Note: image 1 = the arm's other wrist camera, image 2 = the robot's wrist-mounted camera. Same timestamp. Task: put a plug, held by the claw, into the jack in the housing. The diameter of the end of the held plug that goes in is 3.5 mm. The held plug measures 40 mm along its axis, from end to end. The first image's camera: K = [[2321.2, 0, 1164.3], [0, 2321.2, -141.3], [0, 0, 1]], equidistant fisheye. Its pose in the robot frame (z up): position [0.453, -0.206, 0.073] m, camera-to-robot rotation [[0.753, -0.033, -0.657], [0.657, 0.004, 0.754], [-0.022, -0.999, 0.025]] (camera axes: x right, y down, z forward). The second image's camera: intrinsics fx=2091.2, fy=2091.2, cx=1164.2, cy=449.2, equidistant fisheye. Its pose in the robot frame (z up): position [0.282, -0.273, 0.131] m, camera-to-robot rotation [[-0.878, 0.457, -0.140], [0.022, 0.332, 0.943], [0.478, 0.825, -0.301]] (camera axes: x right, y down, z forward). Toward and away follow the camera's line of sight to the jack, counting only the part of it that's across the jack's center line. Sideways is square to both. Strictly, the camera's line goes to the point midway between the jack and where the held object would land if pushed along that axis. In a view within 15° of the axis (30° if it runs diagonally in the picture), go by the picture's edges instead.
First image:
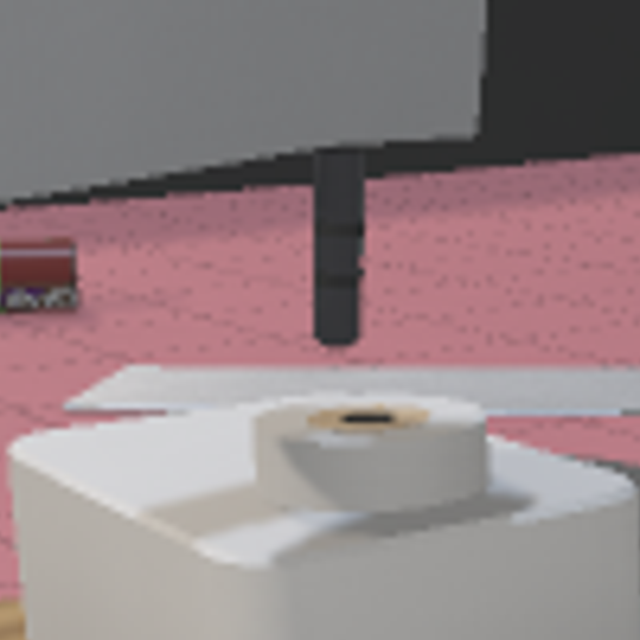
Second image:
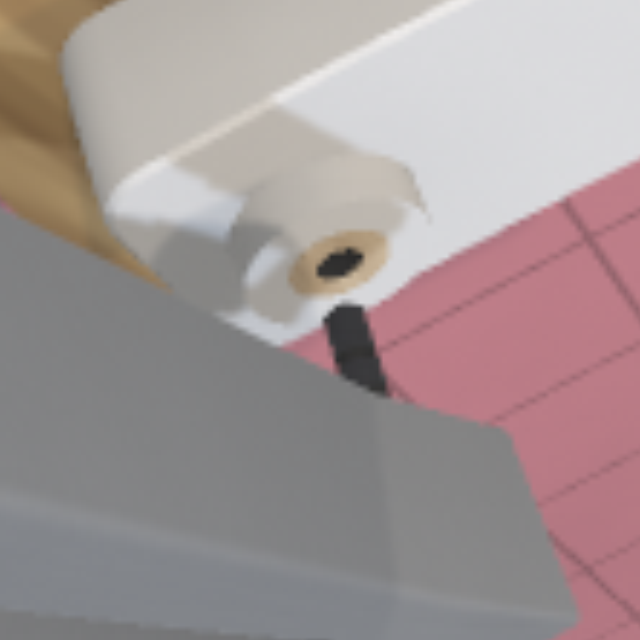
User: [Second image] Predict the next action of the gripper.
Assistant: Swing the plug's rear end 4° to the right and 3° nearer to the camera, pivoting on its tip. Move the plug 1.2 mm to the right and 2.3 mm further from the camera. Then push it straight in.
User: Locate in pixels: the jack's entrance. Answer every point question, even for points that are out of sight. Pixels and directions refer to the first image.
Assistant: (368, 418)
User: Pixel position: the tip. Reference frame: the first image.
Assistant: (337, 344)
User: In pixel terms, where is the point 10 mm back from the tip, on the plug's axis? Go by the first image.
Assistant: (338, 200)
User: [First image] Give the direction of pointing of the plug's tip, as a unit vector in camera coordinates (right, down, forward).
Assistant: [-0.06, 1.00, 0.00]
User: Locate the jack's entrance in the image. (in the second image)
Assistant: (339, 263)
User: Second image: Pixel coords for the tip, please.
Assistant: (342, 311)
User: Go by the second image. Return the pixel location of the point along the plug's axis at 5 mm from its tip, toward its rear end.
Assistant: (358, 365)
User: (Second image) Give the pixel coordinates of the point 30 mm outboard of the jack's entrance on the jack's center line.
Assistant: (466, 579)
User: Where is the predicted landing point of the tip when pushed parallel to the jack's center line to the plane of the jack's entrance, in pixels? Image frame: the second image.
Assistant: (321, 255)
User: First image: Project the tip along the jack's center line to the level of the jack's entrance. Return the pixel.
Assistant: (342, 424)
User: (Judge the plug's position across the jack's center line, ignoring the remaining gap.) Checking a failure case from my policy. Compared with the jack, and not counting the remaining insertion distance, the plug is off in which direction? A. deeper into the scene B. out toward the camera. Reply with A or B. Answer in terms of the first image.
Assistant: B
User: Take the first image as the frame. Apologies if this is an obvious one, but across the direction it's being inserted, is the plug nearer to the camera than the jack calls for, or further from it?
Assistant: nearer
